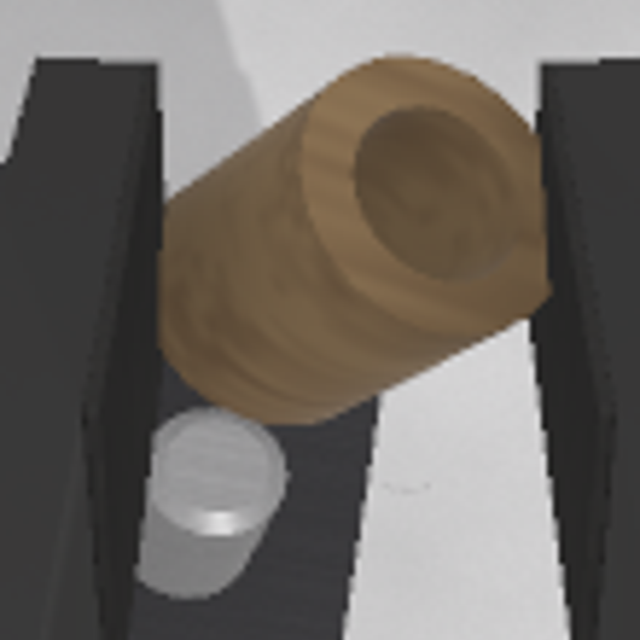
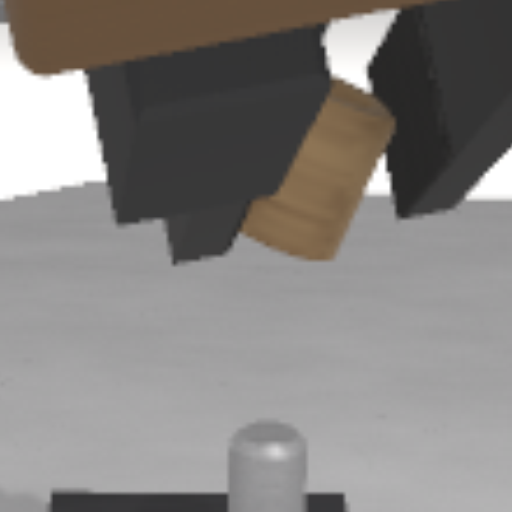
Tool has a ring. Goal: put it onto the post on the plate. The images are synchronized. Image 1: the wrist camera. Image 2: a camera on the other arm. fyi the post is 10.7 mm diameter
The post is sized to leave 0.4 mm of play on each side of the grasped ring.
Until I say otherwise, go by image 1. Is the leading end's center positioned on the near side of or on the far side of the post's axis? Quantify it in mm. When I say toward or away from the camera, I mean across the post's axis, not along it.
Far side, 4 mm

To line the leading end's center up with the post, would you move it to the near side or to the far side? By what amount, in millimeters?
Near side, 4 mm

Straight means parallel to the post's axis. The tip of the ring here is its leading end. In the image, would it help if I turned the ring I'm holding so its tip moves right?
Yes

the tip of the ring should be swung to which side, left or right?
right
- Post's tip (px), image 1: (217, 466)
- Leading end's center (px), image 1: (265, 298)
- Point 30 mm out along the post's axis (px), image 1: (270, 337)
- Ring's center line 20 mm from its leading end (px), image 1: (437, 193)
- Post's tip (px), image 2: (269, 433)
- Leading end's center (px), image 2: (271, 230)
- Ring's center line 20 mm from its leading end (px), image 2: (334, 89)
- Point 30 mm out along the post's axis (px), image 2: (278, 222)
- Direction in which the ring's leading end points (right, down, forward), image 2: [-0.37, 0.84, 0.39]
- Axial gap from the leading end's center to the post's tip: 28 mm
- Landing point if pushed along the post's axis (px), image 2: (263, 421)
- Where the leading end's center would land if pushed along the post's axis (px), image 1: (217, 421)

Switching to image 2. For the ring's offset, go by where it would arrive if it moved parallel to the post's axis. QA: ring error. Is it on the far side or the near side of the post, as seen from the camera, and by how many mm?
Far side, 4 mm

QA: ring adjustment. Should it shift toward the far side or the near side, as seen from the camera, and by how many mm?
Near side, 4 mm
